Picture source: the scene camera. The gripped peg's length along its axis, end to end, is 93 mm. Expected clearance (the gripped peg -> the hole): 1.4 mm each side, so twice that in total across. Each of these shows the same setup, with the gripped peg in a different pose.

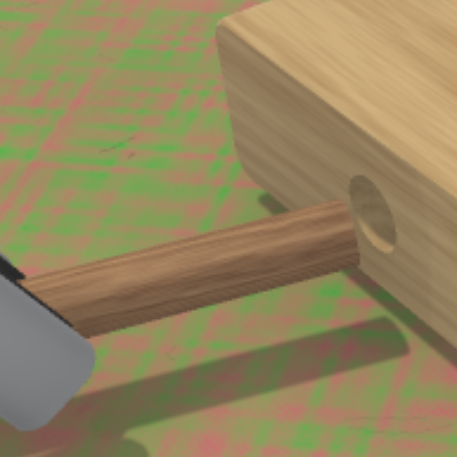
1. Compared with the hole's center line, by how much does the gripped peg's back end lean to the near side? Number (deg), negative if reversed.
-13
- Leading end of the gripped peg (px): (348, 232)
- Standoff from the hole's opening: 6.0 mm

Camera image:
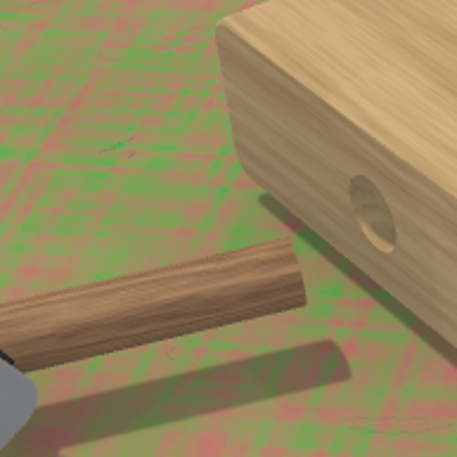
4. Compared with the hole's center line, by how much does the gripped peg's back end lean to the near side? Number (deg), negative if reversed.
-15
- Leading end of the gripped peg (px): (297, 271)
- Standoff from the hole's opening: 18.7 mm

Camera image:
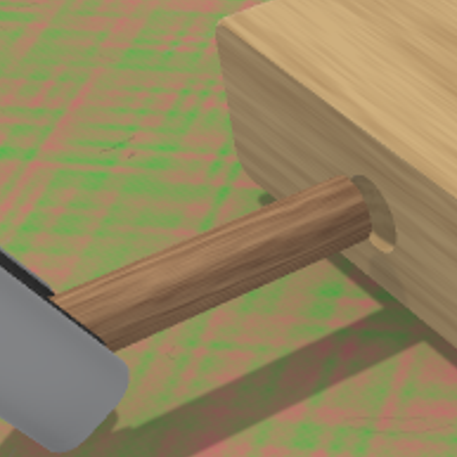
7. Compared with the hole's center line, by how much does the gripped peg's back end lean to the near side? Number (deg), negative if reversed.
0
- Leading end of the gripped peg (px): (351, 207)
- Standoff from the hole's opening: 2.9 mm

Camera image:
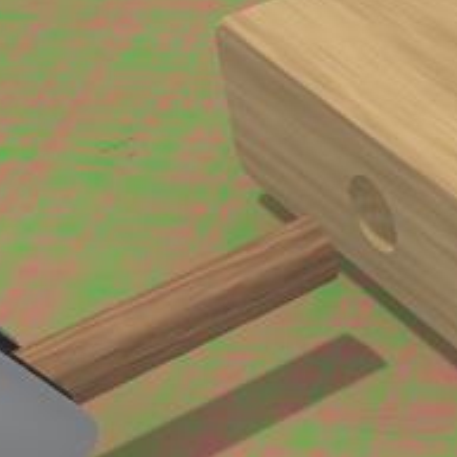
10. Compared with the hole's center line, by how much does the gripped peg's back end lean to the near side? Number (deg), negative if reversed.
1
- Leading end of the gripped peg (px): (319, 247)
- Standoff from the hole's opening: 13.1 mm

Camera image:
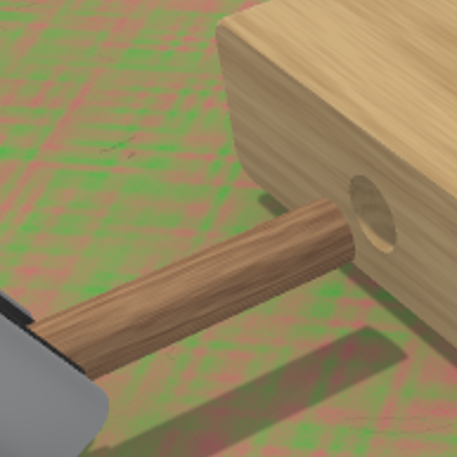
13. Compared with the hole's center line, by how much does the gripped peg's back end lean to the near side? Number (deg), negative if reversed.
0
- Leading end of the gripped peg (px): (335, 230)
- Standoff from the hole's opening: 8.9 mm

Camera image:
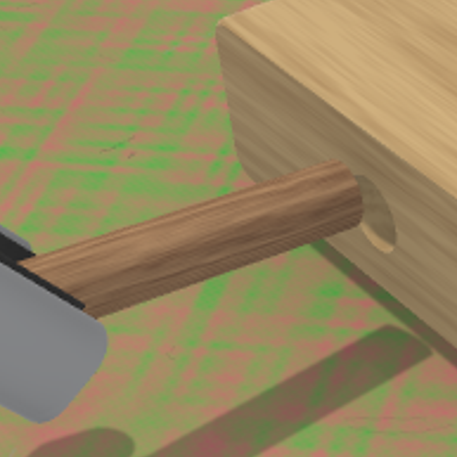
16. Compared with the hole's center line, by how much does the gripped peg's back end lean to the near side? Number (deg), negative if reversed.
6
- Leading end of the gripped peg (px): (342, 193)
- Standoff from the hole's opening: 6.2 mm

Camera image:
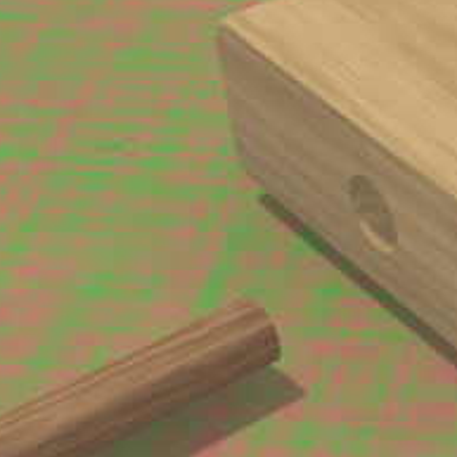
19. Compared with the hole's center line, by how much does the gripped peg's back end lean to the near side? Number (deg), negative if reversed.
2
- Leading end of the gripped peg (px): (260, 328)
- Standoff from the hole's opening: 29.2 mm
